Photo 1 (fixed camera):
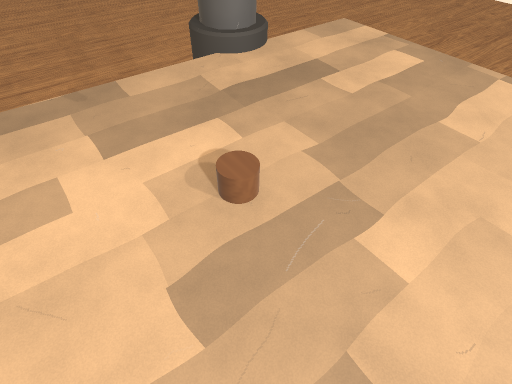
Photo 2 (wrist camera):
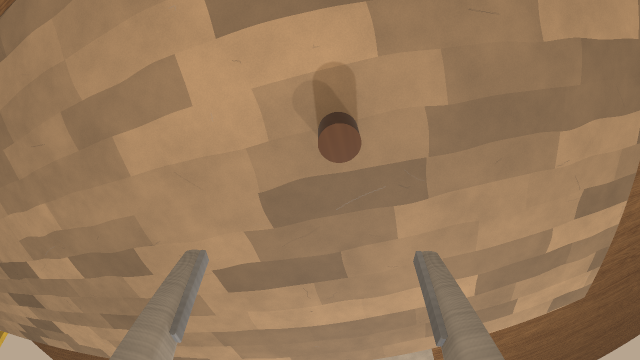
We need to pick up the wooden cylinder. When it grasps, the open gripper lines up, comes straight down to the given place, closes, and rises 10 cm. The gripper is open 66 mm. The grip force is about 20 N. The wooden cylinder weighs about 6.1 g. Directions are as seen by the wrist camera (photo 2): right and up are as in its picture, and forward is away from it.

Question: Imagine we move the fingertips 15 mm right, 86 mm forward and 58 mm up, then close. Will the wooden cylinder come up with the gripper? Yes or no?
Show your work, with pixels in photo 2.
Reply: Open fingertips: (283, 121) and (394, 121)
Their height above the table: 14 mm
Way in: clear.
The fingers overlap it by 6 mm from their tips.
They meet a corner or a slope.
That's too steep for friction to hold.
Answer: No

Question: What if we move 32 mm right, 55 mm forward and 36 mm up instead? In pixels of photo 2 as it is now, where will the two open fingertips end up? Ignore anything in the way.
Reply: (311, 154) and (442, 155)

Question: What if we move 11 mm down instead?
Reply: (210, 286) and (412, 288)

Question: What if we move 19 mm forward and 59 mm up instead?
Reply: (226, 89) and (398, 88)

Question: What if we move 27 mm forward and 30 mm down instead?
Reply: (234, 307) and (391, 308)
